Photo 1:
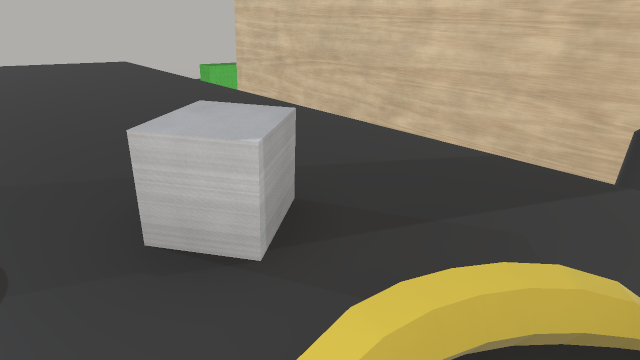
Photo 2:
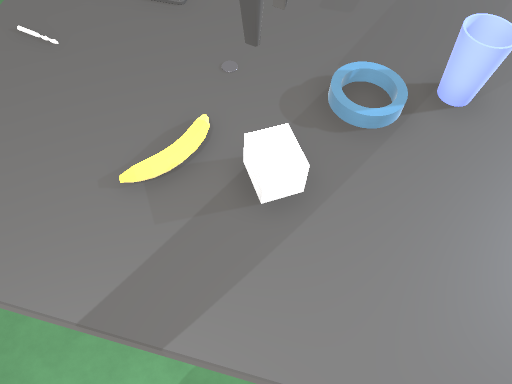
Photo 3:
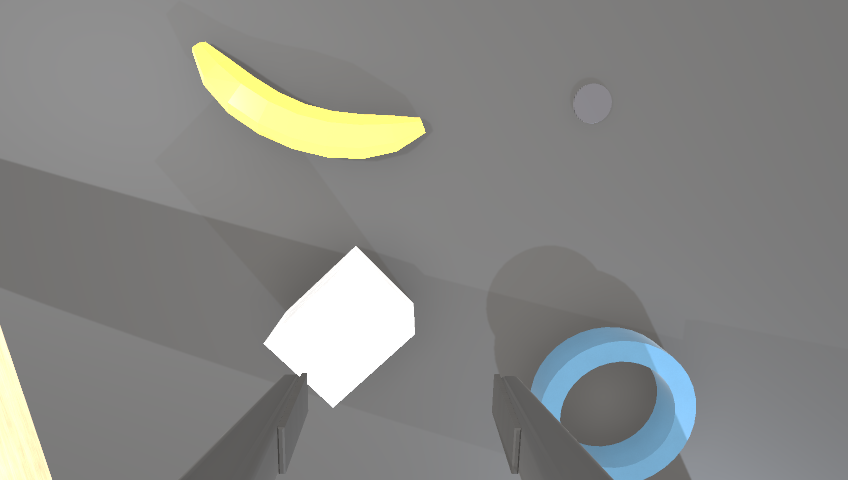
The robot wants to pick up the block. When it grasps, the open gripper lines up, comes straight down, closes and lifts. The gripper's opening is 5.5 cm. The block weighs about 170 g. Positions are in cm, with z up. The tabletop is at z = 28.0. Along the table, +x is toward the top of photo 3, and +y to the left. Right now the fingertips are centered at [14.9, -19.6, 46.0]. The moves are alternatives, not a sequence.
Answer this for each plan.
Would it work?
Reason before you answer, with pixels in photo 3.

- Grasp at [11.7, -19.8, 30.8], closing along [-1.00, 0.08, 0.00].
Open fingertips: [403, 360] and [409, 274]
Their height above the table: 2.8 cm
Way in: clear.
The fingers overlap it by 2.6 cm from their tips.
They only catch its edge, so the first finger pushes it aside.
Answer: No.

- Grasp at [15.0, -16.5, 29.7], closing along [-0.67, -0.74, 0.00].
Open fingertips: [318, 233] and [386, 291]
Their height above the table: 1.7 cm
Way in: a finger hits the block at [377, 318].
Answer: No.
